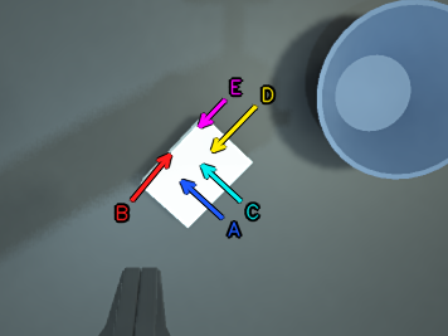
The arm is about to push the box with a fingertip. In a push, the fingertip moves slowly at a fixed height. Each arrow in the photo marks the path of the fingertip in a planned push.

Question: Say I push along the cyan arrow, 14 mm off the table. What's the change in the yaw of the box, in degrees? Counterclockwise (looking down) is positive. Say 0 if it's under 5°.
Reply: 28
